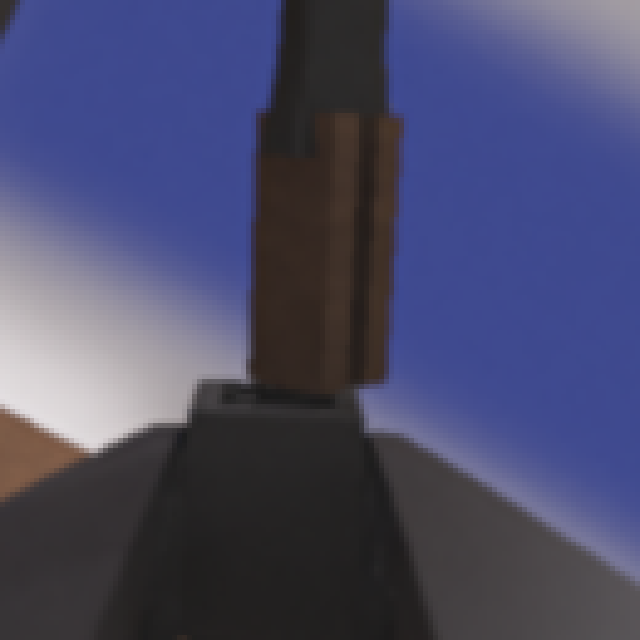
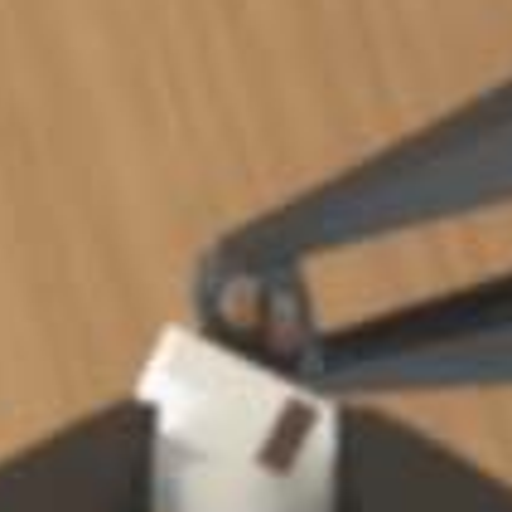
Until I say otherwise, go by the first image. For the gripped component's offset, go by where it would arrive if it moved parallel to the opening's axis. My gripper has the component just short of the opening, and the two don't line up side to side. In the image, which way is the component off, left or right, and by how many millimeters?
Right, 3.0 mm
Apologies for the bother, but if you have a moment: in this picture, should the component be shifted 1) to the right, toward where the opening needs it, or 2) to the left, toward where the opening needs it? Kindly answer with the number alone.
2
